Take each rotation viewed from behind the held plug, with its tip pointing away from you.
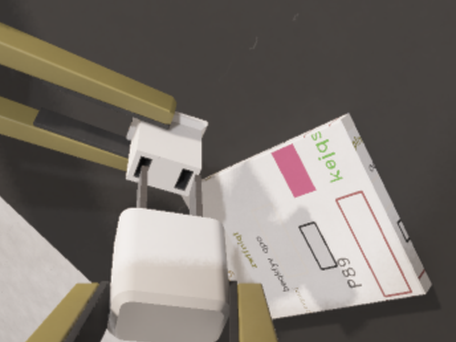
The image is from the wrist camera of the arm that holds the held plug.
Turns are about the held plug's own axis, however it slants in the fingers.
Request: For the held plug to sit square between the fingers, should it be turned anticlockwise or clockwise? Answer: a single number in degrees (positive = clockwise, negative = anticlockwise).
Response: -15
